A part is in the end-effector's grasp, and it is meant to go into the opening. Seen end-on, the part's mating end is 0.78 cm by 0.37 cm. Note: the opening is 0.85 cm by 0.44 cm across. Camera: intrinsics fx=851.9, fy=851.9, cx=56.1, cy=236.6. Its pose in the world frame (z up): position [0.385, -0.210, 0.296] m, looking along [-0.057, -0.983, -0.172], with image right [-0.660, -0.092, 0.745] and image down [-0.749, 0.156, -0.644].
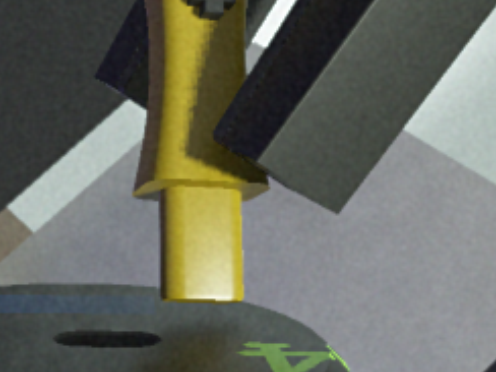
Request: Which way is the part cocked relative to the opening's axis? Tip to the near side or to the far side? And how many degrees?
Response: 19 degrees to the near side
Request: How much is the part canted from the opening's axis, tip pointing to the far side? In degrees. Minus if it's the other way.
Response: -19
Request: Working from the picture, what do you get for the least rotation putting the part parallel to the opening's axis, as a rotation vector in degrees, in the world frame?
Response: [-13, -1, 14]
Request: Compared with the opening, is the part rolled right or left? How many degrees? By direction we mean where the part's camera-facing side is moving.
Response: 14 degrees right
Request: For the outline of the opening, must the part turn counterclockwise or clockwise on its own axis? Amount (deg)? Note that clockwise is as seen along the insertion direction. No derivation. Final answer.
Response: 14 degrees clockwise
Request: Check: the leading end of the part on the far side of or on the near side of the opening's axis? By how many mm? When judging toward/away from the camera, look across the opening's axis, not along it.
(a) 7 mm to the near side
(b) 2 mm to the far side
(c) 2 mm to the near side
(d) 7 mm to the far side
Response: d
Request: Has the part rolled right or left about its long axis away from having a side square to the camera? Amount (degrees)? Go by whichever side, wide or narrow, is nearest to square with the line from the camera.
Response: 20 degrees right
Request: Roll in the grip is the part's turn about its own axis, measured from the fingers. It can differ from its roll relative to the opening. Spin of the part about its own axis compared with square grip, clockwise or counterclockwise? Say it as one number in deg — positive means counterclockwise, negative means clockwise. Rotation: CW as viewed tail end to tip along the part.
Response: -15
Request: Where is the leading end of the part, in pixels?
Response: (201, 301)
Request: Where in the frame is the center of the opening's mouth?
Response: (107, 338)
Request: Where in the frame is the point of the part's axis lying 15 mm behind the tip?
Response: (198, 142)
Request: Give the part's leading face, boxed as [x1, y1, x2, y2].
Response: [160, 298, 243, 303]
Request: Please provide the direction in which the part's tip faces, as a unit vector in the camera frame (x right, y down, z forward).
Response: [-0.01, 0.98, -0.18]
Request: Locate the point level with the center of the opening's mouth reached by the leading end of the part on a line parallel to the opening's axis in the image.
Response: (201, 320)
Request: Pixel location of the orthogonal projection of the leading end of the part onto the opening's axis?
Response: (107, 317)
